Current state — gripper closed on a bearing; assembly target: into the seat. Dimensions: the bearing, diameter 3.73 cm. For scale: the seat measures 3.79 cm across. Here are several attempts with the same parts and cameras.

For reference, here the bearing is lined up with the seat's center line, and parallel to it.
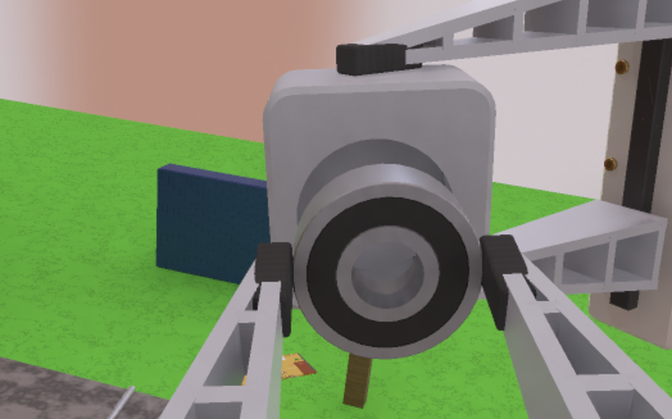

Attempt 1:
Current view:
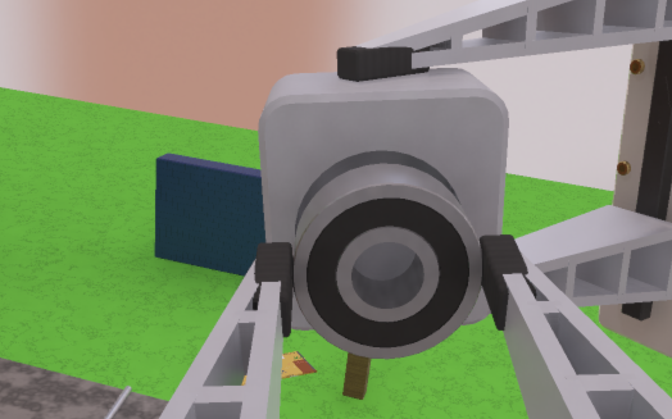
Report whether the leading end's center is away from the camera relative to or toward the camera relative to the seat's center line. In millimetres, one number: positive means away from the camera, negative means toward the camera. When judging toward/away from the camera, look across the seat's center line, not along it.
-0.1

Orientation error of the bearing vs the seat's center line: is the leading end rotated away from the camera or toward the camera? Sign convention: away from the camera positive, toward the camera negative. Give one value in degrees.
0

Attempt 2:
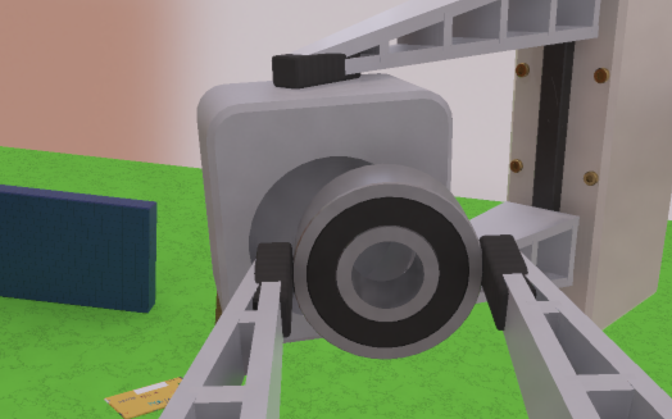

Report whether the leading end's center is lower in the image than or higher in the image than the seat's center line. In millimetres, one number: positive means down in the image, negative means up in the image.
-0.6

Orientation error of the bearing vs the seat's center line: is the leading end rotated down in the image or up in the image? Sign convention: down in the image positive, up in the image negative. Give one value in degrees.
0

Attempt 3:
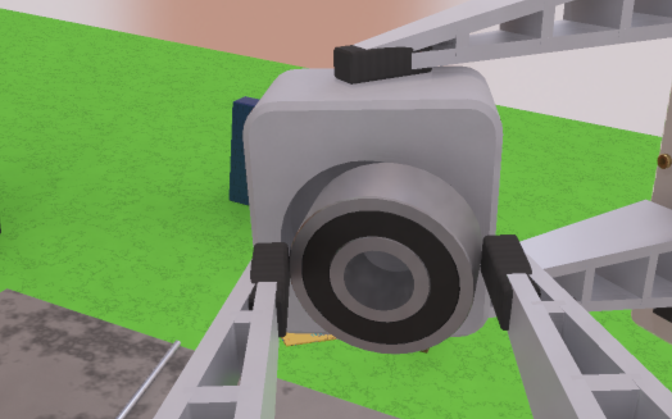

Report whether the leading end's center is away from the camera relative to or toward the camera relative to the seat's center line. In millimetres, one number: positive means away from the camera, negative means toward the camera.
-3.0

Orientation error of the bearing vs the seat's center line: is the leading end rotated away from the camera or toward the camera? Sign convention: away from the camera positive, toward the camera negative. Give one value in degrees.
-8

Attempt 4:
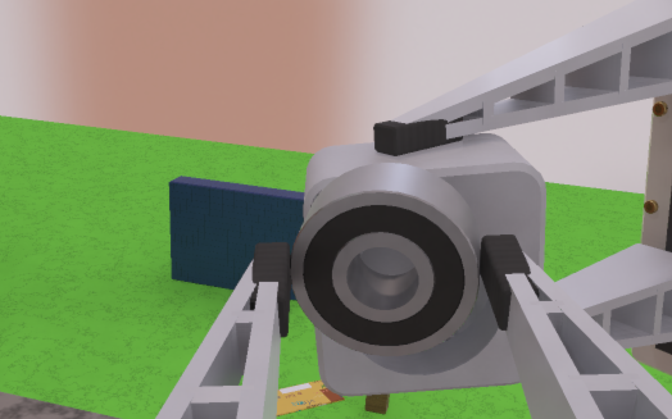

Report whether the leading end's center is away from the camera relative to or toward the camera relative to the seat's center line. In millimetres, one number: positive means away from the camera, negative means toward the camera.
-18.9

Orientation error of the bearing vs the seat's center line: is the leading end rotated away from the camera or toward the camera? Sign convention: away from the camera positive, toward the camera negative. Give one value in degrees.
-4

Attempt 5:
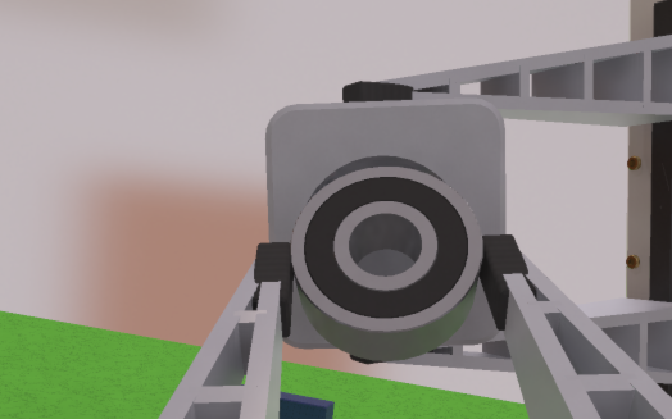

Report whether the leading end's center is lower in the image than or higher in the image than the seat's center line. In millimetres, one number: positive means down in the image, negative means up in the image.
+7.4

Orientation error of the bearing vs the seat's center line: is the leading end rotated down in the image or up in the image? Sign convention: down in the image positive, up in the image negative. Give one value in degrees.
+33
